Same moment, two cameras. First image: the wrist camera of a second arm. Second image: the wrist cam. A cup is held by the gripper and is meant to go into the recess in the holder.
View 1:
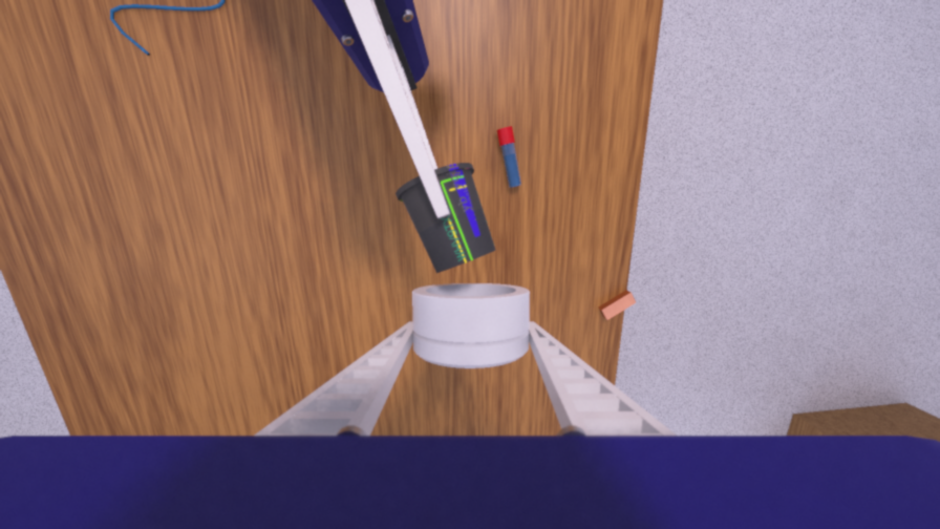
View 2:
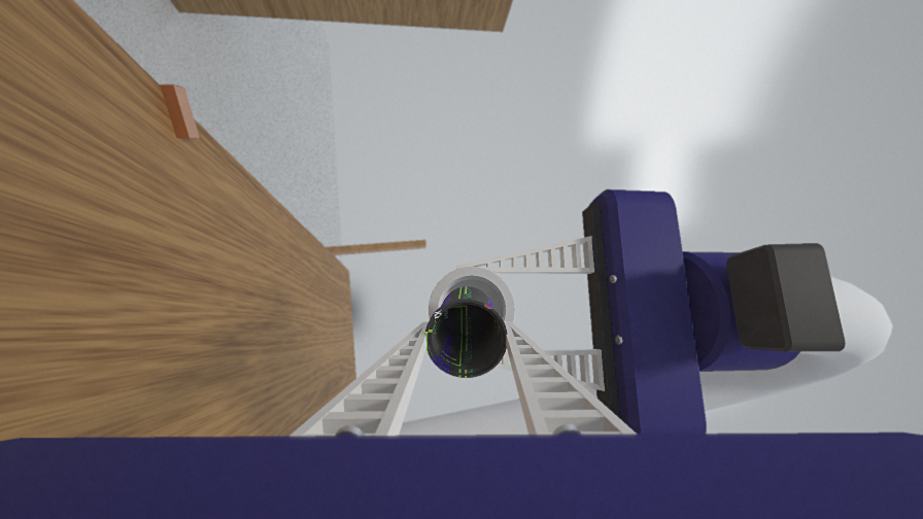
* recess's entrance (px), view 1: [471, 289]
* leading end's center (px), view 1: [466, 261]
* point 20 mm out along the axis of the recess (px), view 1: [471, 238]
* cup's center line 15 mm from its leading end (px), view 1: [452, 226]
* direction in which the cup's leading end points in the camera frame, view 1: [0.36, 0.93, 0.07]
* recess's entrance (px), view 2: [471, 309]
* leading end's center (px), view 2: [467, 311]
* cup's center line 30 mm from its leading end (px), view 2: [466, 335]
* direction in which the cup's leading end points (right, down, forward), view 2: [0.01, -0.18, 0.98]
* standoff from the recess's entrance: 1.1 cm
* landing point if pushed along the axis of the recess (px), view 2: [467, 312]
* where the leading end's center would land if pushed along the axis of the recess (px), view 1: [466, 288]
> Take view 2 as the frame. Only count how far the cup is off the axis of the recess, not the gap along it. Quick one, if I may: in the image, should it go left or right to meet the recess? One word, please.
right
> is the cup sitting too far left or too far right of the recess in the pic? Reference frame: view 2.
too far left
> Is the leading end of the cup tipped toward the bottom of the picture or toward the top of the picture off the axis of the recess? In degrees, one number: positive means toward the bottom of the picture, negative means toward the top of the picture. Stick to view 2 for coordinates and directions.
-21
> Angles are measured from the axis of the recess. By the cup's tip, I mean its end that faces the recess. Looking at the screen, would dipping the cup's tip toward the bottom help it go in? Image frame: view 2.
Yes
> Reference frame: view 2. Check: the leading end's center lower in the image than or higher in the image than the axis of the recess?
lower
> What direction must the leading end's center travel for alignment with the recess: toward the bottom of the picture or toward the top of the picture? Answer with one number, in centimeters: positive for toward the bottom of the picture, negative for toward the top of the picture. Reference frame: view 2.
-0.2
